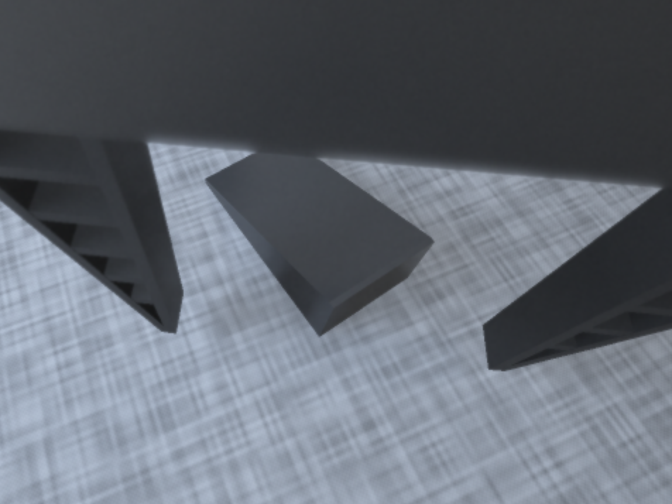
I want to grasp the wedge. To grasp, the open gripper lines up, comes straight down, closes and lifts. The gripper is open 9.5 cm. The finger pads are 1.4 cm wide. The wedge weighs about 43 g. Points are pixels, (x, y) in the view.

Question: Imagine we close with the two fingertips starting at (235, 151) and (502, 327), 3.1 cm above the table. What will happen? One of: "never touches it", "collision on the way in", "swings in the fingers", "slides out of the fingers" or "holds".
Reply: never touches it
